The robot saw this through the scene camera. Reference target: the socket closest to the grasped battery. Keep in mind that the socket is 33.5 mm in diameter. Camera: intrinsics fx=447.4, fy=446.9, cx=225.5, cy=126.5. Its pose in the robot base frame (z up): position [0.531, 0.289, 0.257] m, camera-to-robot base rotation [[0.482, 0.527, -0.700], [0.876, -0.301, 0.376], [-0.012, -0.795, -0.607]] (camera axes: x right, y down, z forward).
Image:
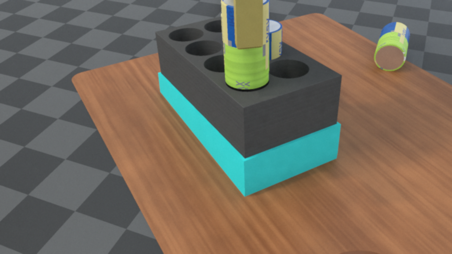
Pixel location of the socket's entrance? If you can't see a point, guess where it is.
(247, 81)

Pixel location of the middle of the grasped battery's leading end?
(247, 79)

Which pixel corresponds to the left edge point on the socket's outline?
(225, 81)

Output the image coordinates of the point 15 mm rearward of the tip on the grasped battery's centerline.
(246, 61)

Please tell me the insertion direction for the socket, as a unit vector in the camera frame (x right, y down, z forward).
[0.05, 0.83, 0.56]

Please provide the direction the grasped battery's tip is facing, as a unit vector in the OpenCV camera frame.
[0.05, 0.83, 0.56]

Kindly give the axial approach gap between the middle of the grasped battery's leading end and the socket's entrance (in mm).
2.2 mm

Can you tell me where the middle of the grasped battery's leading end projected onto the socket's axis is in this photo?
(247, 78)

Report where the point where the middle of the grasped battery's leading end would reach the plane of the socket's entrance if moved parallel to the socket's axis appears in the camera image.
(247, 81)

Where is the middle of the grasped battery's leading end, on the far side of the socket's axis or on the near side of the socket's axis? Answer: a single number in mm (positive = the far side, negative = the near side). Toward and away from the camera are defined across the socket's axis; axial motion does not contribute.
-1.0

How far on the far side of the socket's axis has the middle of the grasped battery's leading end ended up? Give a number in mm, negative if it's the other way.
-1.0

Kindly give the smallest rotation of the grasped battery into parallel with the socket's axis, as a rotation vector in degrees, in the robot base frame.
[0, 0, 0]

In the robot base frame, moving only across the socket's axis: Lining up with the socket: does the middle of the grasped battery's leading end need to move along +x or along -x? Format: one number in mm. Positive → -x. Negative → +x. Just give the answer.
+0.7

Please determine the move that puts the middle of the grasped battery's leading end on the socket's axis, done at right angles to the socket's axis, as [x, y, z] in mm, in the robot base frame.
[-0.7, 0.6, -0.1]

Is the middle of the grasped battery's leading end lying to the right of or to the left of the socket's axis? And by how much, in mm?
Left, 0.2 mm
